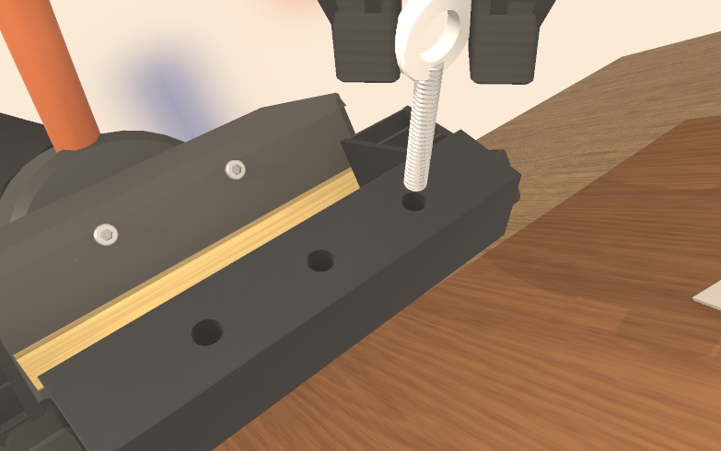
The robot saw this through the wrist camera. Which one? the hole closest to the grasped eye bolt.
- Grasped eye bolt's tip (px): (415, 183)
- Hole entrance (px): (413, 201)
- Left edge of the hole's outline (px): (401, 200)
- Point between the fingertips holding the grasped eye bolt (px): (435, 63)
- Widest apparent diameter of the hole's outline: 25 px
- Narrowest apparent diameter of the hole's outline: 18 px
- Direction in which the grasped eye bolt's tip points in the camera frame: [-0.12, 0.64, 0.76]

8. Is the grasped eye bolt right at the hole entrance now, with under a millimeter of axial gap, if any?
No
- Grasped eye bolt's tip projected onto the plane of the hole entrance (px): (410, 221)

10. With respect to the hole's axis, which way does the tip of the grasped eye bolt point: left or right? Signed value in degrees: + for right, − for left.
-0.1

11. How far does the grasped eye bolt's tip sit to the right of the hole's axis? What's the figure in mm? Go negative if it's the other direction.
-0.2

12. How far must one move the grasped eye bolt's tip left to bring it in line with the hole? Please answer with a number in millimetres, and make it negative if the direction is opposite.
-0.2

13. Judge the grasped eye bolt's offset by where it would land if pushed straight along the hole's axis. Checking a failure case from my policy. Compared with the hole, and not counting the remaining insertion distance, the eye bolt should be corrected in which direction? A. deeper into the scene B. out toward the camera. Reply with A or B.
A
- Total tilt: 0.1 degrees
